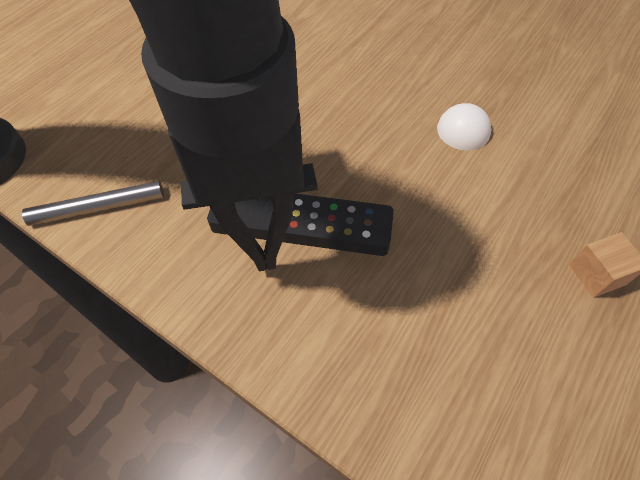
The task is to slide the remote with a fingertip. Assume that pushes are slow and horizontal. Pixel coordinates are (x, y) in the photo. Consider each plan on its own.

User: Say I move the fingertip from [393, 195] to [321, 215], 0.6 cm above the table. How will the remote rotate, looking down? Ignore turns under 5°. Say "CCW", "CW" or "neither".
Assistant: CW

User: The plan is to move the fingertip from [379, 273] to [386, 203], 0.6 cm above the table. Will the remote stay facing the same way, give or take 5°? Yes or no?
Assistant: No

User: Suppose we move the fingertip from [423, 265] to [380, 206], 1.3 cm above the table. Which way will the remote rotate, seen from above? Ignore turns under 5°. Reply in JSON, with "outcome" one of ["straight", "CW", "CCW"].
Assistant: {"outcome": "CCW"}

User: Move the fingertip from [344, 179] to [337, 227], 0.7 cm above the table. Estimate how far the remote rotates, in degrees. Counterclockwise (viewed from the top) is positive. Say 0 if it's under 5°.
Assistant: -19

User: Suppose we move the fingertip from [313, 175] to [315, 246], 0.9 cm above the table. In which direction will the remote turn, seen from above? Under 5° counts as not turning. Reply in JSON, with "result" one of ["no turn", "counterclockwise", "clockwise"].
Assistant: {"result": "clockwise"}

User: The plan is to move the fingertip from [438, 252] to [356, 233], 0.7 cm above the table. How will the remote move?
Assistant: It slides along with almost no turn.

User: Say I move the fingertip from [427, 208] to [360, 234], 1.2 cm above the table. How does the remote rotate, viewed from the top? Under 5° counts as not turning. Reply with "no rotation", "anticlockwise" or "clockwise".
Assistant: clockwise

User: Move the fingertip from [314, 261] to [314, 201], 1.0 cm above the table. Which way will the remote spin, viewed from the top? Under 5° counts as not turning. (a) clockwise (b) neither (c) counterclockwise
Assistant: c

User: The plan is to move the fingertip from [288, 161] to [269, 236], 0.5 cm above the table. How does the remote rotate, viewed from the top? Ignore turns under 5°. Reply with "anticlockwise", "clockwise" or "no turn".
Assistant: anticlockwise

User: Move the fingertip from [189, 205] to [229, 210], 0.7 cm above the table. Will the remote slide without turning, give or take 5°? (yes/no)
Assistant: yes
